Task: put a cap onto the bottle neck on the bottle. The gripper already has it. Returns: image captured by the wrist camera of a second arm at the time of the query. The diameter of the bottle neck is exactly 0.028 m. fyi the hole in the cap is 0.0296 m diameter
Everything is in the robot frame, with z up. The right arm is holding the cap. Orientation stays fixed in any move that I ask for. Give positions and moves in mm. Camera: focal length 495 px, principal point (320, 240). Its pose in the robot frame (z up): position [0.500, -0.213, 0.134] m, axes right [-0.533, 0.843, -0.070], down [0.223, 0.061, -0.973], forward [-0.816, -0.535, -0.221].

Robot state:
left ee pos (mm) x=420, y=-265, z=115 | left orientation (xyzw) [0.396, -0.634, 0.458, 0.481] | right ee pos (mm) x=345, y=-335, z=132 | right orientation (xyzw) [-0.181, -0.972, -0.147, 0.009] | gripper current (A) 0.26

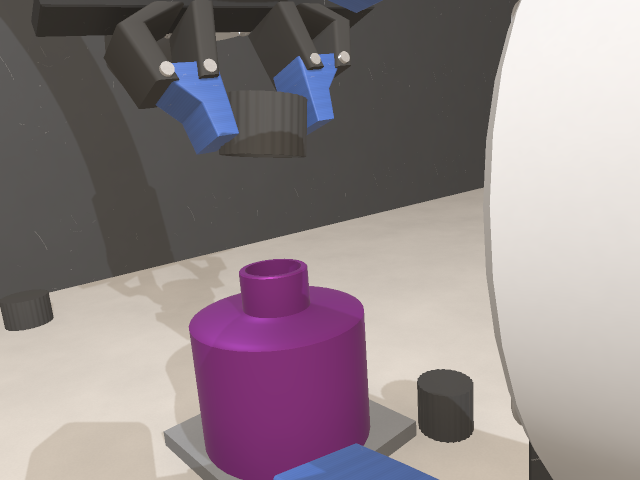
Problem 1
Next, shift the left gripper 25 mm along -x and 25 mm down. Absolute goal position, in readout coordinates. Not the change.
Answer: x=395, y=-265, z=90
